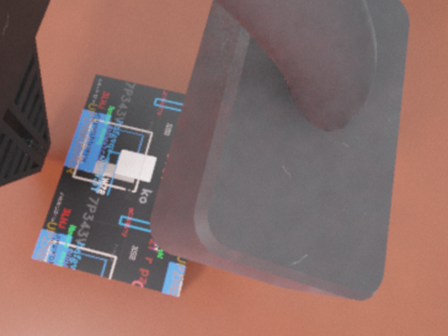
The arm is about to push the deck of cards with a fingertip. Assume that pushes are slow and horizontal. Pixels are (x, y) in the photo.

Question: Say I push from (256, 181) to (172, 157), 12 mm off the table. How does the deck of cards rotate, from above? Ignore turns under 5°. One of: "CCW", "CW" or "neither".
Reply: CCW
